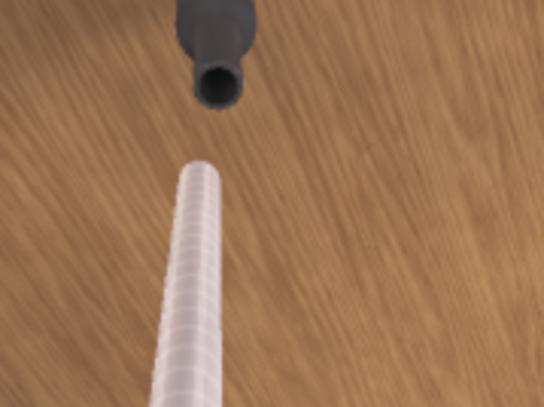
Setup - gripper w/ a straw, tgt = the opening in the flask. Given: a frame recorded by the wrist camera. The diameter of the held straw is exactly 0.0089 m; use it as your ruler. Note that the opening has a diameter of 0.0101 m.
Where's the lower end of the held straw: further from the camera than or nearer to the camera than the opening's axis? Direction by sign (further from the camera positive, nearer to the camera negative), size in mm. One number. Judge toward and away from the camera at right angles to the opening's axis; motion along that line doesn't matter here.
0.1
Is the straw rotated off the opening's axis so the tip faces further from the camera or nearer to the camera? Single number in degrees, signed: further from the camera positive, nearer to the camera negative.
13
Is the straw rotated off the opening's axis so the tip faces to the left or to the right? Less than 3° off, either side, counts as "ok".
ok
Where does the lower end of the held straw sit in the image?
x=199, y=181
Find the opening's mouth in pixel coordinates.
x=218, y=86
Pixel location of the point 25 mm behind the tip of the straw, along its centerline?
x=197, y=217
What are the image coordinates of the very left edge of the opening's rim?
x=198, y=87
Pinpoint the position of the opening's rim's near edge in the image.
x=218, y=67
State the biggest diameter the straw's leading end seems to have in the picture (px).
41
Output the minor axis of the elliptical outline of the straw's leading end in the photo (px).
40
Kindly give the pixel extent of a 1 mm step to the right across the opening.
3.9
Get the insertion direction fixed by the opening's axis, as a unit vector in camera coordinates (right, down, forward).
[-0.01, -0.68, 0.73]
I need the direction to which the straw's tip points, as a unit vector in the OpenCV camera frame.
[0.01, -0.50, 0.87]
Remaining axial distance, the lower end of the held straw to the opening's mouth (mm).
48.2 mm
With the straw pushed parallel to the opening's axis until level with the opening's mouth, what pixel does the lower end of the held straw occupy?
x=199, y=87
